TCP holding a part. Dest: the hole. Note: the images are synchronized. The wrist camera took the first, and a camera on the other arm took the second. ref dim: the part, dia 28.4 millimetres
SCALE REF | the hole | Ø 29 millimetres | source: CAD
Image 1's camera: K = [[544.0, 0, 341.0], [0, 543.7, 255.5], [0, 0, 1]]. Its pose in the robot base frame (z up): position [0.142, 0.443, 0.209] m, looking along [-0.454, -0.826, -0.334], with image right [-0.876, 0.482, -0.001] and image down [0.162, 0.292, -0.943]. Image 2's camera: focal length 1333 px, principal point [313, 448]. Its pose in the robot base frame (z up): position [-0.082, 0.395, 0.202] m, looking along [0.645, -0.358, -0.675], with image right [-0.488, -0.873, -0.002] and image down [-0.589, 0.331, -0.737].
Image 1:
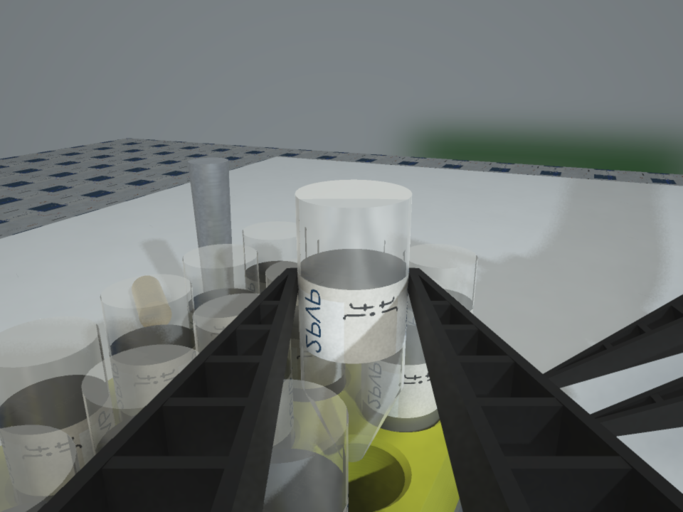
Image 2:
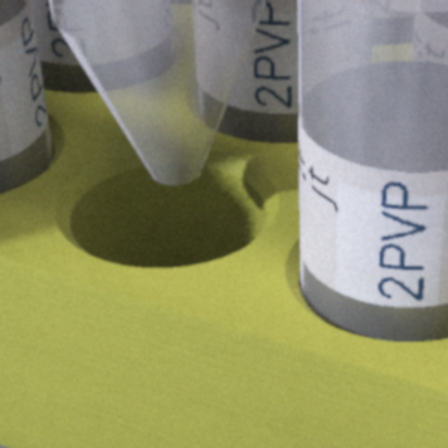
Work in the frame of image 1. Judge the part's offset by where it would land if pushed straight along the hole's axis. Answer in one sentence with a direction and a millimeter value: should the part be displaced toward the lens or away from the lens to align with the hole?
It should be displaced 1.5 mm toward the lens.
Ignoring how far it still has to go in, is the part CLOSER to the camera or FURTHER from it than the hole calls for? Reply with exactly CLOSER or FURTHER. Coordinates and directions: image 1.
FURTHER
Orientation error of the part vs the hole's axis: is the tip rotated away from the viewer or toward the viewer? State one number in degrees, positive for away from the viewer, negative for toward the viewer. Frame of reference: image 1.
1.0
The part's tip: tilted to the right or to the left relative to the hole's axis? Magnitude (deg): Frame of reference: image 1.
0.0°
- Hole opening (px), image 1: [355, 470]
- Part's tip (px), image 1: [351, 453]
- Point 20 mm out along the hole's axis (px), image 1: [356, 412]
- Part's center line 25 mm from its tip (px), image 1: [352, 380]
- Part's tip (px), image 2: [176, 172]
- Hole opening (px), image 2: [167, 204]
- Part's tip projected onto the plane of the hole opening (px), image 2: [178, 200]
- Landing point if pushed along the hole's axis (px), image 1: [351, 466]
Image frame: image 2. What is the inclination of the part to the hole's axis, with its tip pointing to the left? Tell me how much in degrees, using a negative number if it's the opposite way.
-1.0
